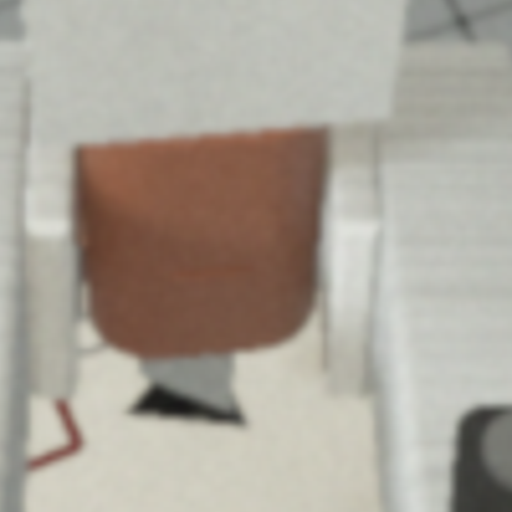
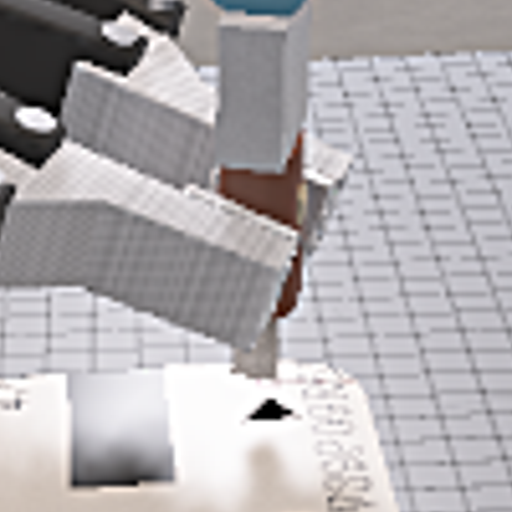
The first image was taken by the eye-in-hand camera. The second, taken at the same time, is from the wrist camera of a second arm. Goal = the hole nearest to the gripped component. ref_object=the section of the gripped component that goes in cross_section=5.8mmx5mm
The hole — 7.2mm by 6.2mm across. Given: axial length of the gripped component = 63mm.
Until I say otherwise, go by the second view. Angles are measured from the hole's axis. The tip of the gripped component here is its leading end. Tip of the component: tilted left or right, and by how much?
Left by 3°

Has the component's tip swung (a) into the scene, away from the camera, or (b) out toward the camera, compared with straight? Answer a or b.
a

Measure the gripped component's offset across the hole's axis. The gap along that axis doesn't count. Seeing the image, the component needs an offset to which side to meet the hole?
The right

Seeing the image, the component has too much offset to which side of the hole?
The left

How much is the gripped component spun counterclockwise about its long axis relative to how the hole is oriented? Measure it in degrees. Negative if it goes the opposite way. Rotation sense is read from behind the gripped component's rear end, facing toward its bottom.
-16

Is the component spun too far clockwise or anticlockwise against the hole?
clockwise
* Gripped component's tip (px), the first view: (197, 371)
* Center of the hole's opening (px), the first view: (191, 387)
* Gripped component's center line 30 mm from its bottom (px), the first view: (204, 72)
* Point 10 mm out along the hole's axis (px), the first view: (183, 315)
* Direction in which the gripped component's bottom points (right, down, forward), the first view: [-0.03, 0.51, 0.86]
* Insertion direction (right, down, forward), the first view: [0.02, 0.45, 0.89]
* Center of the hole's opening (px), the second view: (271, 411)
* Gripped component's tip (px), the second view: (257, 372)
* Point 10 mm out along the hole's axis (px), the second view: (269, 337)
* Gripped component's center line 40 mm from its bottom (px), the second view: (264, 60)
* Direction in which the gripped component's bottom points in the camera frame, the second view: [-0.01, 0.81, 0.58]
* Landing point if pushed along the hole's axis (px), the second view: (258, 412)
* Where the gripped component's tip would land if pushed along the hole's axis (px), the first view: (201, 409)
